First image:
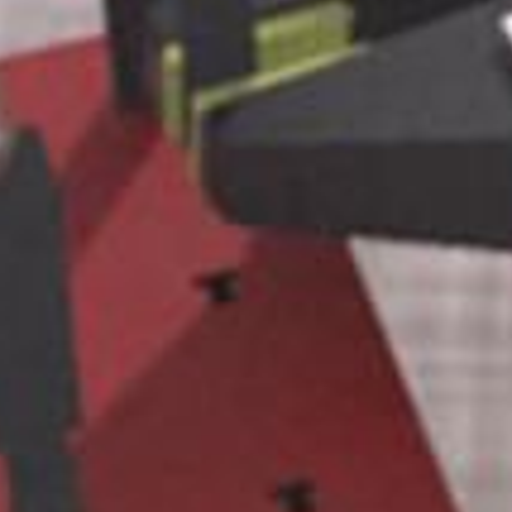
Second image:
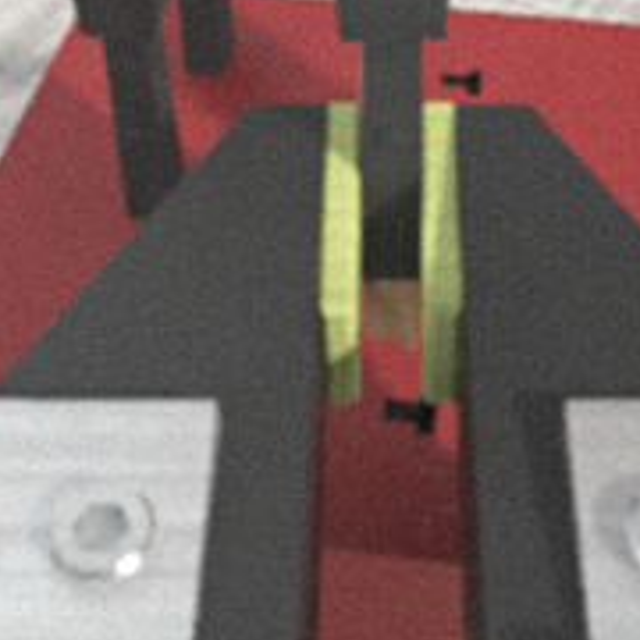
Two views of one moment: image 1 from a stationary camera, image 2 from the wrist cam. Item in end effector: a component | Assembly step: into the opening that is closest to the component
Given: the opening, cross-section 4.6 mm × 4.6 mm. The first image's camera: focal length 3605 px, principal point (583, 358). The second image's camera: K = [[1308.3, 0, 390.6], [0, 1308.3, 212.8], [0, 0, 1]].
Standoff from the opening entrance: 11.9 mm
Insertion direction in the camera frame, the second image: [-0.01, 0.73, 0.69]
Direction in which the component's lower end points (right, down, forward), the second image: [0.00, 0.70, 0.72]
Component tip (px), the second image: (391, 329)
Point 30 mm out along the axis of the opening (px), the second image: (419, 141)
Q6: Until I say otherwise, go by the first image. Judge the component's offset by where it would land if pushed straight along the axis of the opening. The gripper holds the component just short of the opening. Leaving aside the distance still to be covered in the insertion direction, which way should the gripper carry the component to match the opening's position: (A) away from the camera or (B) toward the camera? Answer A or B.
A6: A
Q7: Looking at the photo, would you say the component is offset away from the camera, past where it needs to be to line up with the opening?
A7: No
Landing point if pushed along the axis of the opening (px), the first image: (237, 296)
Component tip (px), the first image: (227, 215)
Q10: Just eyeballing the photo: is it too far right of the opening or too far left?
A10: It's too far right.
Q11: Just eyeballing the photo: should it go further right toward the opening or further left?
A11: It should go further left.
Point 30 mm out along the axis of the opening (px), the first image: (192, 76)
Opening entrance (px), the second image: (410, 411)
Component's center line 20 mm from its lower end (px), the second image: (391, 140)
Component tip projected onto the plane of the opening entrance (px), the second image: (389, 423)
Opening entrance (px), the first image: (218, 289)
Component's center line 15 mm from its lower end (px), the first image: (222, 106)
